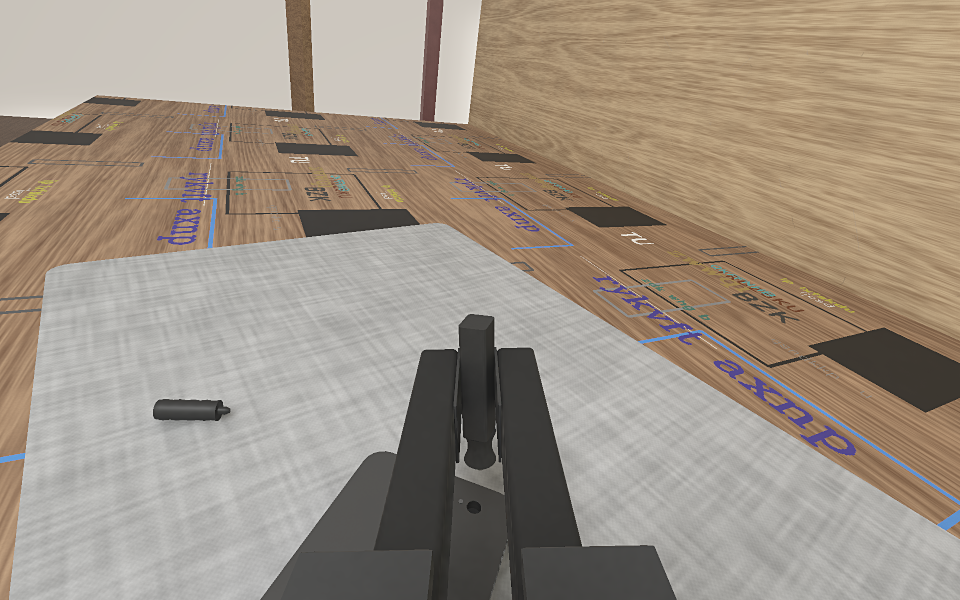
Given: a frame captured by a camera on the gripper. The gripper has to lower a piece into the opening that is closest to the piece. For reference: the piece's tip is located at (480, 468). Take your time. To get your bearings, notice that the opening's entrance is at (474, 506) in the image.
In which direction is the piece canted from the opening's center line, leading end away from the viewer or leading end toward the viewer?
Toward
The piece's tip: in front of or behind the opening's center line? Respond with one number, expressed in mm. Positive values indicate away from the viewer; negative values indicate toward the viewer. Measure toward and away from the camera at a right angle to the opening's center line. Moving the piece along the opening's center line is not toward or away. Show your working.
Leading end at (480, 468), opening at (474, 506)
Gap along the axis ≈ 26.8 mm
Pushed straight in, it lands at (471, 512)
Its miss has a component of 6.2 px toward the viewer
Scale that way ≈ 2.09 px/mm
Offset = 6.2 / 2.09 = 3.0 mm
So: -3.0
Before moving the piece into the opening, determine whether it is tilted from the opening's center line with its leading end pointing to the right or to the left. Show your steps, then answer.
Leading end at (480, 468)
50 mm back along its center line: (477, 354)
If it were straight, that would be at (499, 364)
The difference has a component of 24.2 px to the left
At about 2.92 px/mm, that's 24.2 / 2.92 = 8.3 mm
Its tail end leans asin(8.3 / 50) = 10° that way, so its leading end points to the right
So: Right
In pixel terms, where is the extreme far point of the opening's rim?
(475, 500)
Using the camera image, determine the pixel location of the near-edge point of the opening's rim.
(472, 513)
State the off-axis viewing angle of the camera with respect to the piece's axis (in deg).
48
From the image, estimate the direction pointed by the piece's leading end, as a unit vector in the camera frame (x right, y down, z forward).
[0.02, 0.93, 0.37]
